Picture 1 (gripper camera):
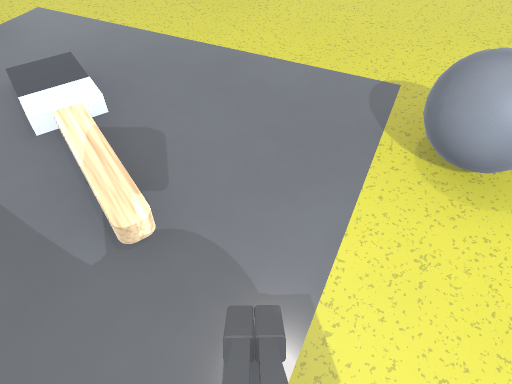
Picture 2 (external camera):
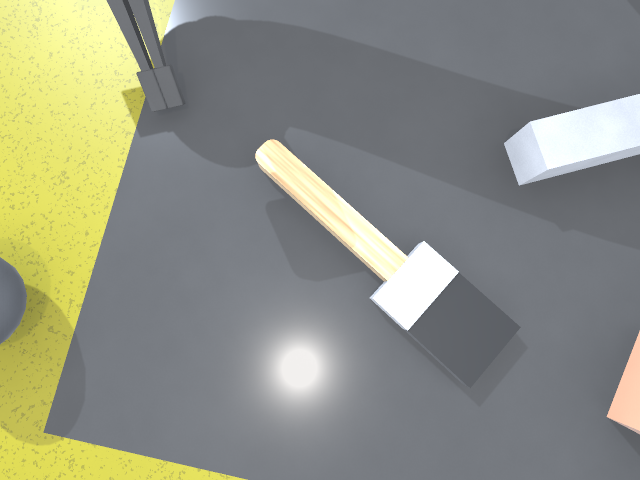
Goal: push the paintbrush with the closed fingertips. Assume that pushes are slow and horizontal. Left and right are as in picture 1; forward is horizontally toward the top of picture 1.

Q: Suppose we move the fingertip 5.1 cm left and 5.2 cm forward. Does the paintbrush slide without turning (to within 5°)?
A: Yes.

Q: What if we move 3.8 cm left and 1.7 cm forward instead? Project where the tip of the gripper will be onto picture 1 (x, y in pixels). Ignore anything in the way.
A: (161, 277)

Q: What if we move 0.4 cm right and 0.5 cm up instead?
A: (265, 310)

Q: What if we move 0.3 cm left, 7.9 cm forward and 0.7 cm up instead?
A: (249, 162)

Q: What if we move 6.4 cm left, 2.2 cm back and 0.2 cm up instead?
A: (63, 376)

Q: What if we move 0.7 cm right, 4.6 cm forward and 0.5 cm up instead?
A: (269, 214)
